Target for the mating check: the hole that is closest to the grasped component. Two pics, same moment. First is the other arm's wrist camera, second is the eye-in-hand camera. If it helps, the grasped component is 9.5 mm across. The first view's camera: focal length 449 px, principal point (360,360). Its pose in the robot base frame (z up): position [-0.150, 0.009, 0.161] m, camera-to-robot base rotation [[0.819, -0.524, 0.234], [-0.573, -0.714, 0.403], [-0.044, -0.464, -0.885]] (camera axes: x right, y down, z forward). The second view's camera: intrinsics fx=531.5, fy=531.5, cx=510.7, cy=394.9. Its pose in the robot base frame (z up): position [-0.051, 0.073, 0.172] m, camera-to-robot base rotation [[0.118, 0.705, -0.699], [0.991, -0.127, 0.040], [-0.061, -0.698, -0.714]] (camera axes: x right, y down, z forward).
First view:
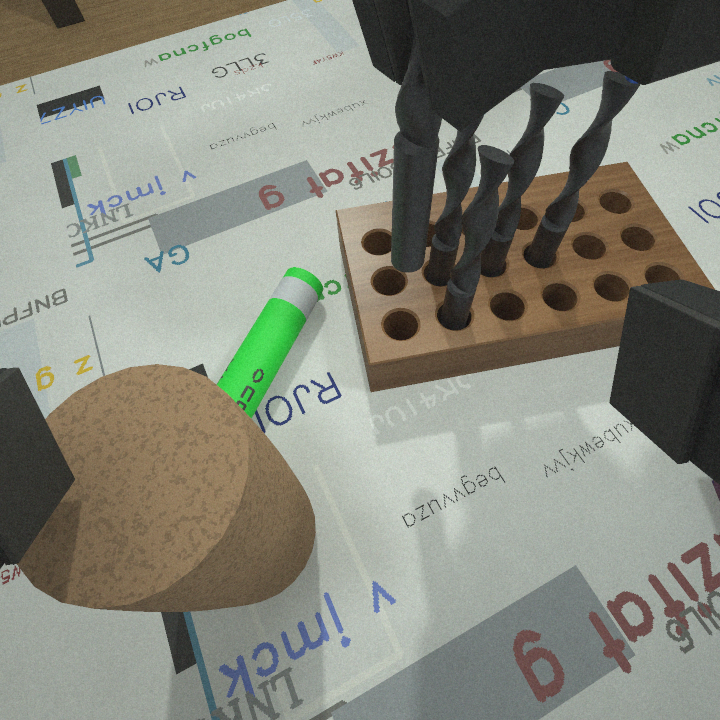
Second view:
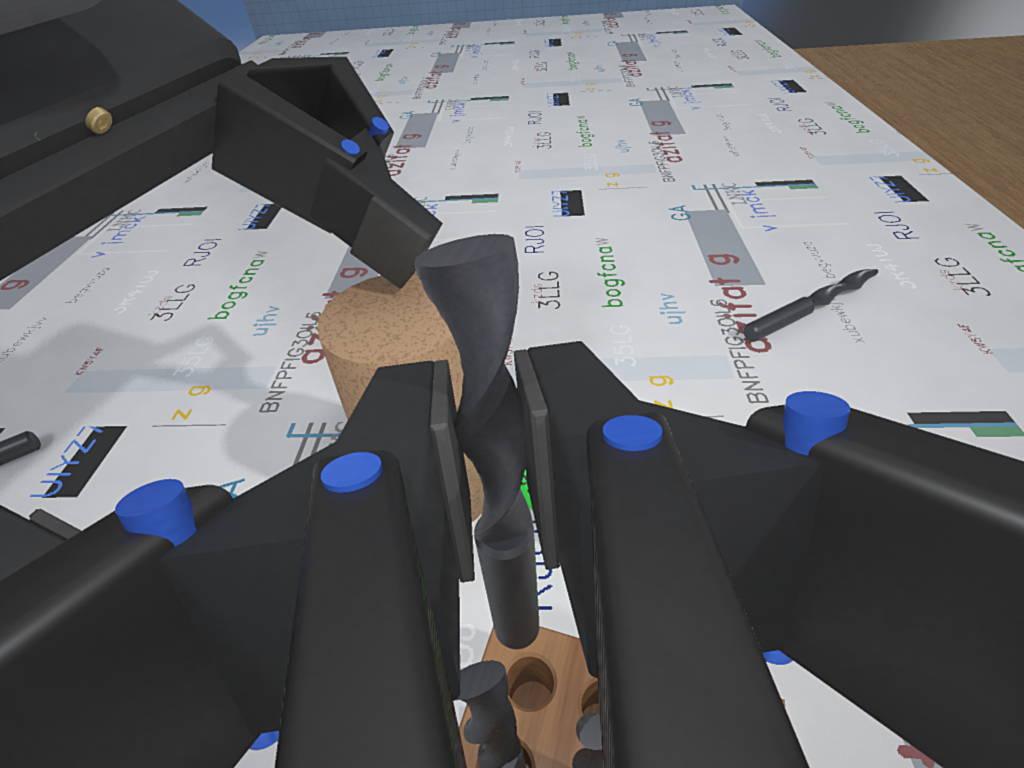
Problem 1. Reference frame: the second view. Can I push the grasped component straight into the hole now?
Not yet. Move the grasped component 1.3 mm to the right. Then guide it straight in.
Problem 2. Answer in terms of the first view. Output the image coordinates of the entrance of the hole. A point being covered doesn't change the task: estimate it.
(400,324)
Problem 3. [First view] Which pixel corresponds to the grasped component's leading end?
(407,261)
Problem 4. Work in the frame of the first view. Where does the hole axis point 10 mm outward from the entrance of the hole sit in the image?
(401,308)
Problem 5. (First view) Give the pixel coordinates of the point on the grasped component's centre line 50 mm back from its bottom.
(420,87)
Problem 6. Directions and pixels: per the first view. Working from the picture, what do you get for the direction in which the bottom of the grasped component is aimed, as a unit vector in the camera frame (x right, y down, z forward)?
[0.04, 0.46, 0.89]
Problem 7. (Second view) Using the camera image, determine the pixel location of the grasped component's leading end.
(517,627)
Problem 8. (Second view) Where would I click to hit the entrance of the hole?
(529,680)
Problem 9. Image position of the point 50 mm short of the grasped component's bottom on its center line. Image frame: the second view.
(498,491)
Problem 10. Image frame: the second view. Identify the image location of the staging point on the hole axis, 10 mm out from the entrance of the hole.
(528,668)
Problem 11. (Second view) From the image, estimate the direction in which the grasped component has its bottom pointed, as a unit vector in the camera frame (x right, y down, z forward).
[0.06, 0.70, 0.71]
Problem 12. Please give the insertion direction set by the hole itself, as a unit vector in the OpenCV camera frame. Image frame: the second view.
[0.06, 0.70, 0.71]
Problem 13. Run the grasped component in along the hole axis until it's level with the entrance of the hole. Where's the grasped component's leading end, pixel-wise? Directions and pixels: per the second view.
(524,680)
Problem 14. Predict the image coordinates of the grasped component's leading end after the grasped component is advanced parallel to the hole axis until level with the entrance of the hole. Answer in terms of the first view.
(402,327)
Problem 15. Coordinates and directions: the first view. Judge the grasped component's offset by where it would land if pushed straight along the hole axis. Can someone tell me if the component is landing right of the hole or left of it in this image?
It's landing right of it.
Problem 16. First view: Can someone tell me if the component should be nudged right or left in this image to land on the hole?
It should be nudged left.
